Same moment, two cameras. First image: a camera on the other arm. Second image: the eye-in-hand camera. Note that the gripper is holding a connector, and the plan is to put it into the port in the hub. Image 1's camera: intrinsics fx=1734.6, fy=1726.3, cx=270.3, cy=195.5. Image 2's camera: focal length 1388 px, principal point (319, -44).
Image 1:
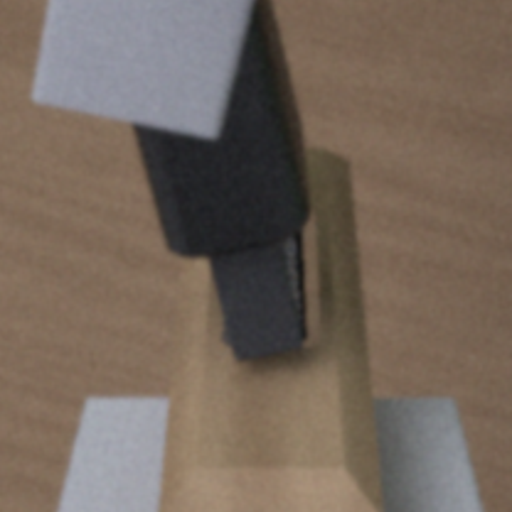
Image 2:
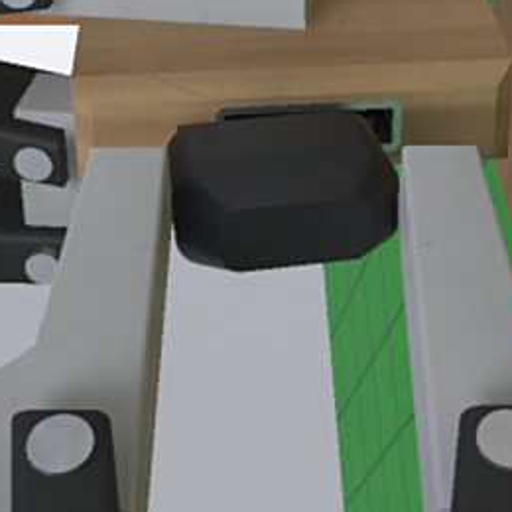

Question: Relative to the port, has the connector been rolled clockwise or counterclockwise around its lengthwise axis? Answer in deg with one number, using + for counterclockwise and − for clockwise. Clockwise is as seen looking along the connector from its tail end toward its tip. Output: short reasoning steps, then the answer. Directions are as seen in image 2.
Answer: Across its tip, its midline runs from (177, 143) to (344, 127)
Matched to the port, that would run from (177, 141) to (344, 129)
So it's rolled about 2° counterclockwise
Answer: 2
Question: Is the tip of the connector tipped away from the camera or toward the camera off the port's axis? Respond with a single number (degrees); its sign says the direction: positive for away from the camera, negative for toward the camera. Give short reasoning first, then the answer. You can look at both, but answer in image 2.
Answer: Tip at (262, 135)
20 mm back along its center line: (285, 203)
If it were straight, that would be at (272, 248)
The difference has a component of 39.6 px toward the camera
At about 9.04 px/mm, that's 39.6 / 9.04 = 4.4 mm
Its tail end leans asin(4.4 / 20) = 13° that way, so its tip points away from the camera
Answer: 13
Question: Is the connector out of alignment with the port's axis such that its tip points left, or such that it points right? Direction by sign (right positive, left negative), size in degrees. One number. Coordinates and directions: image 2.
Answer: -5
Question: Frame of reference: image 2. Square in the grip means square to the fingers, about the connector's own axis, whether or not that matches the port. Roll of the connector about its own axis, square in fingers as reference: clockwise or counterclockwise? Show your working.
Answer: Across its tip, its midline runs from (177, 143) to (344, 127)
Square in the fingers, that would run from (177, 139) to (344, 131)
So it's rolled about 3° counterclockwise
Answer: counterclockwise
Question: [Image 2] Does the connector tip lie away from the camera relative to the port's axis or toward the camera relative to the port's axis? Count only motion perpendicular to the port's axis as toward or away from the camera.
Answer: toward
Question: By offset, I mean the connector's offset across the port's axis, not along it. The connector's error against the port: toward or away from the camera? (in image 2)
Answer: Toward
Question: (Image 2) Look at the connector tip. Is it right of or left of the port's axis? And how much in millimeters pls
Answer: left, 5.0 mm
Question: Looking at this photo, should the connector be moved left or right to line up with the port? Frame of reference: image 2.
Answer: It should be moved right.
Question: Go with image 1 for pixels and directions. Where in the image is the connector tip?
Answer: (267, 293)
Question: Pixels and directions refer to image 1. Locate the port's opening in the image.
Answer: (271, 272)
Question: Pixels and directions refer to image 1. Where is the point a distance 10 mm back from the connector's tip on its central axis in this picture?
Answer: (231, 154)
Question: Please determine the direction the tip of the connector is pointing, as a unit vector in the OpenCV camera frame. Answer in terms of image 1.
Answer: [0.23, 0.90, 0.37]
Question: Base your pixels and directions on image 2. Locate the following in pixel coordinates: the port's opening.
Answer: (308, 129)
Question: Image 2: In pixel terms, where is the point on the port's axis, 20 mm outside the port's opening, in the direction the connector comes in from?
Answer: (326, 240)
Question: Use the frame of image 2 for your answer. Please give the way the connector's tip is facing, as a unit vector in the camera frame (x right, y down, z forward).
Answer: [-0.15, -0.19, 0.97]
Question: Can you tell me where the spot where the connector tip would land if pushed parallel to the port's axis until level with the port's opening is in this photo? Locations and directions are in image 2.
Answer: (261, 129)
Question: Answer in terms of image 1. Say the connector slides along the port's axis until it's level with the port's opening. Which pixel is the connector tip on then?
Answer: (267, 309)
